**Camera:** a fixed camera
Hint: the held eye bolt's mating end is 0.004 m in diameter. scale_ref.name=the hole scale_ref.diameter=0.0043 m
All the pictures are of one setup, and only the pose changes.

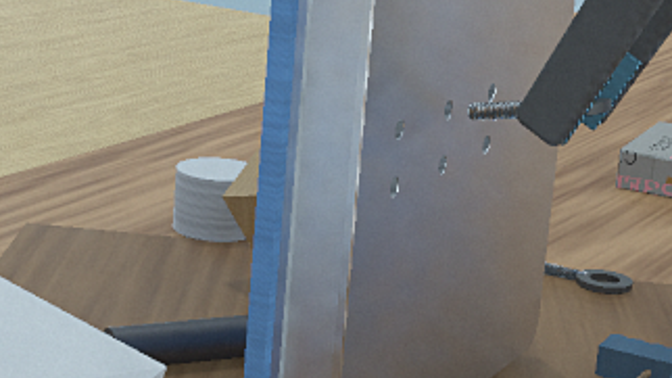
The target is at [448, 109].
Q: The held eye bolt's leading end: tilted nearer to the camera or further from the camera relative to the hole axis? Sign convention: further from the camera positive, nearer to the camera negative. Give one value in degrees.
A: 19.1
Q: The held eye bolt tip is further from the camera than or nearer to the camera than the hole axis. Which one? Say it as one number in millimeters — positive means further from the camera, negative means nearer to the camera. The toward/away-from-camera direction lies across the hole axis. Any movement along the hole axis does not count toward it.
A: 2.5
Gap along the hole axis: 4.8 mm

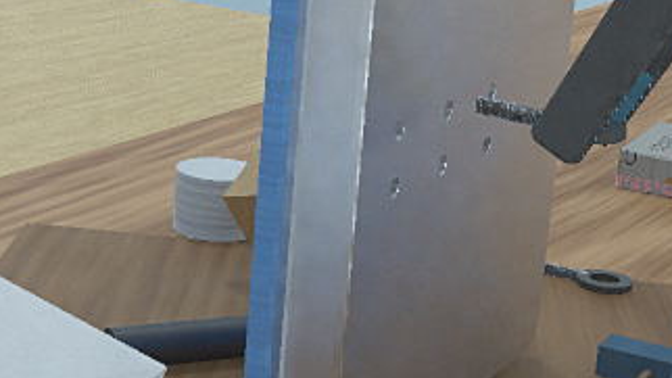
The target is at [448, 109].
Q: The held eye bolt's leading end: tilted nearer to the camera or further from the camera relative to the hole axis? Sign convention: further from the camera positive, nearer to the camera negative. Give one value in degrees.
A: 7.9
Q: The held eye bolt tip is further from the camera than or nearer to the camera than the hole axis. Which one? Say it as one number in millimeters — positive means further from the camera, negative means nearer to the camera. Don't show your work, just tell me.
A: -1.8
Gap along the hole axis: 7.5 mm

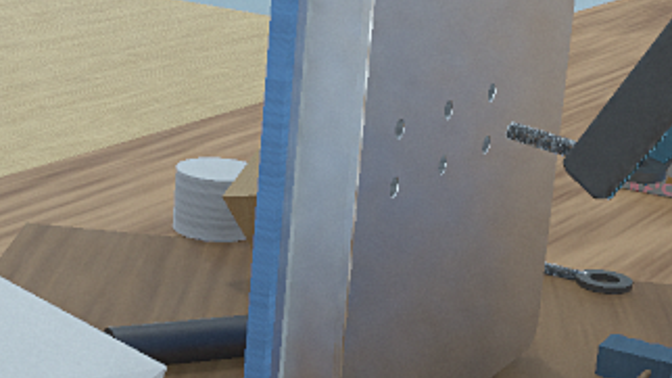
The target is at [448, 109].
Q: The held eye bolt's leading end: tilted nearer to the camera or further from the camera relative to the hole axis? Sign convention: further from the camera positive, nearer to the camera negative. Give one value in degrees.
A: 4.5
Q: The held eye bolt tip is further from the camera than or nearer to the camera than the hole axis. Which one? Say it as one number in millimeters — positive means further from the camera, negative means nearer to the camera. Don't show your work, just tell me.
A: -9.2
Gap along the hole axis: 18.8 mm

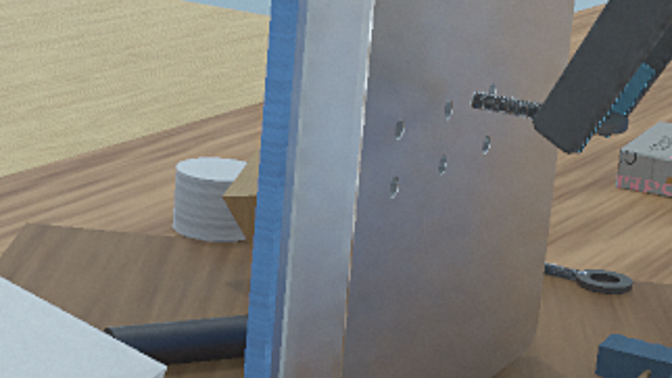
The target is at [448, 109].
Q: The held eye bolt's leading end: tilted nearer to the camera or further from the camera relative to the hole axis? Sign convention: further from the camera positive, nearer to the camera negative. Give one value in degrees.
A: 0.0
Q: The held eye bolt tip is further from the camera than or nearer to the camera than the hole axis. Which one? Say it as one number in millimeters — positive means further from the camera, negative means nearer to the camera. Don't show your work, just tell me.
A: 2.1
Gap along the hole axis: 4.9 mm

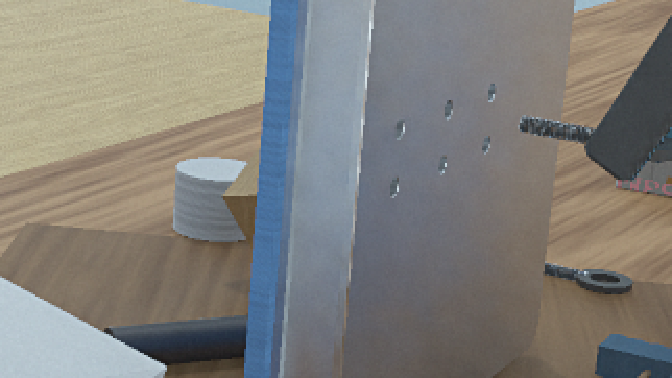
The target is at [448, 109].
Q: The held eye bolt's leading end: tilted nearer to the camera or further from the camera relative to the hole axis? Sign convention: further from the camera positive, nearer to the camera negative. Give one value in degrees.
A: 0.0
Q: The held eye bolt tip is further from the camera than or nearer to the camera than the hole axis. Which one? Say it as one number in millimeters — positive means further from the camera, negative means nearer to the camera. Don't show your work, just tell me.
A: 0.0
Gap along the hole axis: 17.8 mm

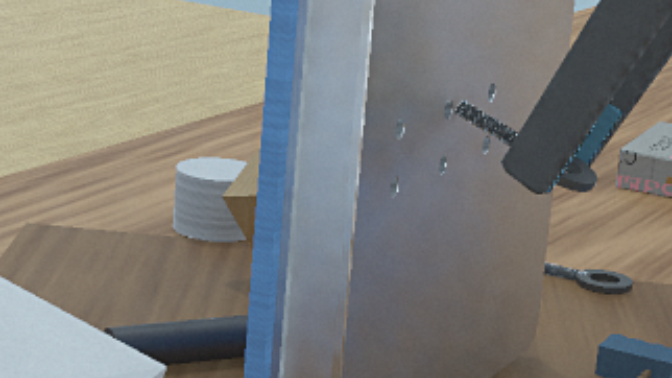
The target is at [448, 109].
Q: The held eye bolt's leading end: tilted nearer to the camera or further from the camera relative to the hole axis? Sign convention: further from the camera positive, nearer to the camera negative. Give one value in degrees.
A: -4.6
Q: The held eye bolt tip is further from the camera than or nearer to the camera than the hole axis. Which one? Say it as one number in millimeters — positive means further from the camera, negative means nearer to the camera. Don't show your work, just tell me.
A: 4.6
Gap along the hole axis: 0.8 mm

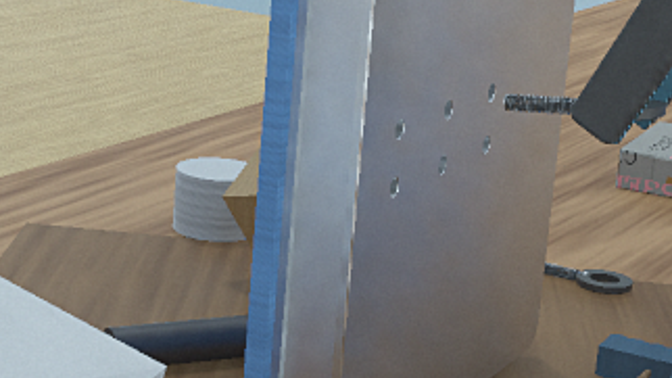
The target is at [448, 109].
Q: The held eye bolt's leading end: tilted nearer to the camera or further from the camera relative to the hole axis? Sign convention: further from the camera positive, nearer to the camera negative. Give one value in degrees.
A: 1.7
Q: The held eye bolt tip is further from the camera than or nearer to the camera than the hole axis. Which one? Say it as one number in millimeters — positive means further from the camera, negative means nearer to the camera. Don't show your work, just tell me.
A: -0.7
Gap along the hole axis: 13.6 mm

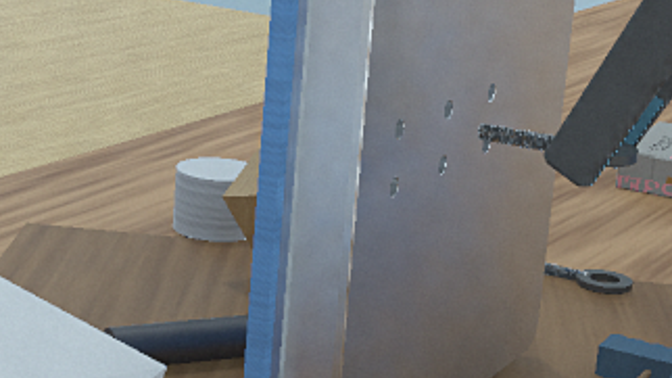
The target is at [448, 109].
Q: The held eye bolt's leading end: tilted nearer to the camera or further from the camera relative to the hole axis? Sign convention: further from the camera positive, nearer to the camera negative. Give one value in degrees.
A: -1.9
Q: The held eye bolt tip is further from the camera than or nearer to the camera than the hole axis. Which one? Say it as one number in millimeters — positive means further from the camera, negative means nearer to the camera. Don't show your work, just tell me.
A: -0.6
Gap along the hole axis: 8.9 mm
